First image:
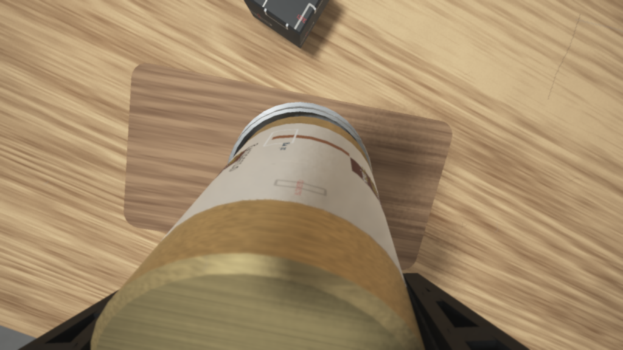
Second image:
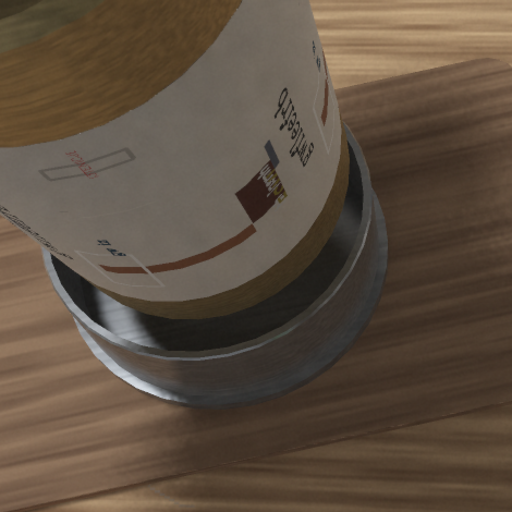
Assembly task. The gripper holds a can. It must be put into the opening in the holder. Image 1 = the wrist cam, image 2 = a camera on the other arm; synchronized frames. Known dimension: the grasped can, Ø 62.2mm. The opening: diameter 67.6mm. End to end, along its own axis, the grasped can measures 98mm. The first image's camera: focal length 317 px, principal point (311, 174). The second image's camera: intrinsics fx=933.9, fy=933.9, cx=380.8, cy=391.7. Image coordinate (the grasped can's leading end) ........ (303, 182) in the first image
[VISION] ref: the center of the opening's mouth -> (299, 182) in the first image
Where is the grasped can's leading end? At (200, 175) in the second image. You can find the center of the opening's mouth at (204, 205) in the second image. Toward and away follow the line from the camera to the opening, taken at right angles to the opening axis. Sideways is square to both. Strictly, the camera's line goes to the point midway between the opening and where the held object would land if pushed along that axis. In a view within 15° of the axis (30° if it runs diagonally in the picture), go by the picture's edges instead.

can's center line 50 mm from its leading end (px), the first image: (289, 246)
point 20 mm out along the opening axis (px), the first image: (299, 194)
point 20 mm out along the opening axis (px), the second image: (178, 147)
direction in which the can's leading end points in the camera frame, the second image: [0.09, 0.19, 0.98]
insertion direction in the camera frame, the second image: [0.07, 0.36, 0.93]
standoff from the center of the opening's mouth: 7.1 mm
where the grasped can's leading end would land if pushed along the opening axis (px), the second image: (208, 195)
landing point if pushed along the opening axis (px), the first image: (303, 178)
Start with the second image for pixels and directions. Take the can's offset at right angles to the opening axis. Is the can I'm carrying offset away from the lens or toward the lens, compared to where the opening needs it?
It's offset away from the lens.
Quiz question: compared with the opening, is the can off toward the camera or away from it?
Away from it
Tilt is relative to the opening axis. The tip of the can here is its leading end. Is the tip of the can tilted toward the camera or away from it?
away
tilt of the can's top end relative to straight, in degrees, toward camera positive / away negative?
+8.9°
